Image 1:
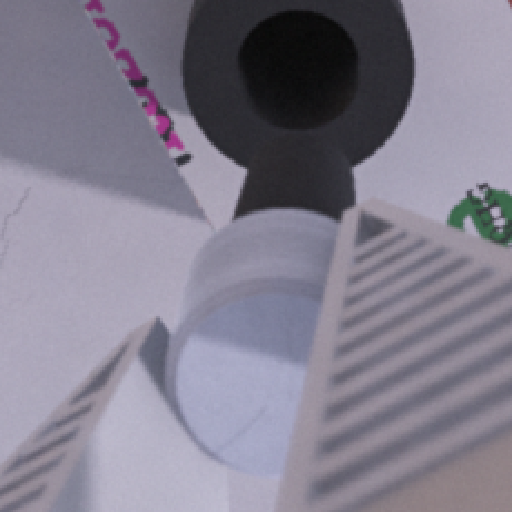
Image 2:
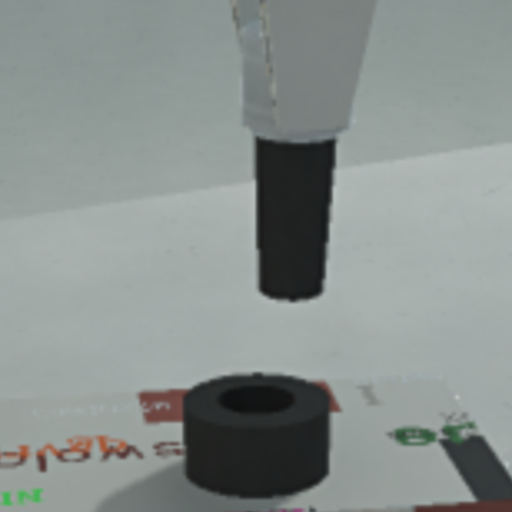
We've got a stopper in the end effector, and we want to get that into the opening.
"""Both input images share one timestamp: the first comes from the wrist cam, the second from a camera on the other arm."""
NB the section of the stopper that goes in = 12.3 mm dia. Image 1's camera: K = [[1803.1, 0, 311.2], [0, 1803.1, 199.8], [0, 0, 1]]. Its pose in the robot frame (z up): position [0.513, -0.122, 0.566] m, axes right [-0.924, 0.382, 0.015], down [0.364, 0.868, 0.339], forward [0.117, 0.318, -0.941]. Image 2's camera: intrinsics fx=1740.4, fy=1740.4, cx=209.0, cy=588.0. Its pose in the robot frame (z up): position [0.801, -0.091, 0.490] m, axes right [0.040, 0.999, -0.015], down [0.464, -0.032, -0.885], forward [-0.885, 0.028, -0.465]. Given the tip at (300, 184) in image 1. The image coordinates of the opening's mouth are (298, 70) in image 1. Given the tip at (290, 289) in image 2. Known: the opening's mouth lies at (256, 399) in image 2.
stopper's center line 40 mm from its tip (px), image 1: (278, 379)
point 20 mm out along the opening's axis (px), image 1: (300, 127)
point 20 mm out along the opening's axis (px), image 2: (256, 282)
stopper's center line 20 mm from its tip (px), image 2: (294, 166)
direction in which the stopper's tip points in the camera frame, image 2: [-0.01, 0.85, 0.52]
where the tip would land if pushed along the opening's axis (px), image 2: (290, 403)
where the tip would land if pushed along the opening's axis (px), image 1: (298, 123)
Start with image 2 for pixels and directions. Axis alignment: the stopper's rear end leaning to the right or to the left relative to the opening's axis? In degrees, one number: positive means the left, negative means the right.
-1
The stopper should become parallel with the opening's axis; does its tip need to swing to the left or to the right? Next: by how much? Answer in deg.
right, 1 degree
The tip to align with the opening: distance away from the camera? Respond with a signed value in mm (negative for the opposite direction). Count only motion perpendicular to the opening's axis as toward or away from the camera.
1.8
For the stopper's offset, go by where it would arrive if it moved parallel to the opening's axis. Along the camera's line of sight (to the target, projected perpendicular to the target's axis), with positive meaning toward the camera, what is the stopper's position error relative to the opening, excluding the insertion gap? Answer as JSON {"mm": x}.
{"mm": 1.8}
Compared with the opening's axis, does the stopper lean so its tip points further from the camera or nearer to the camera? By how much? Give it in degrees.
further, 3 degrees
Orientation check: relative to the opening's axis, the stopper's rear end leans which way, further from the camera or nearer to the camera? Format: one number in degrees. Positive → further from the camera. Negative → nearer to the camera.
-3
